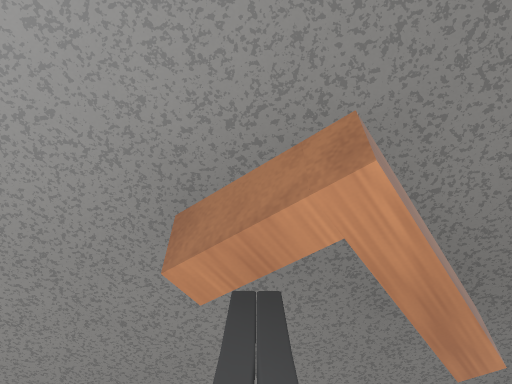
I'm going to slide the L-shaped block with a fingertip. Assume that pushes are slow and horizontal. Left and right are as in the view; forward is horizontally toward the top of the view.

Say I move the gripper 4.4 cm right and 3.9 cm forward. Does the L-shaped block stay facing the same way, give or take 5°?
No.

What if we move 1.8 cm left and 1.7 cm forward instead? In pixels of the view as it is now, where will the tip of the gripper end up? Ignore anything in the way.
(192, 262)

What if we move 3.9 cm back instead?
(256, 370)

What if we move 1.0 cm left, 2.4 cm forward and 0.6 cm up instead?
(218, 262)
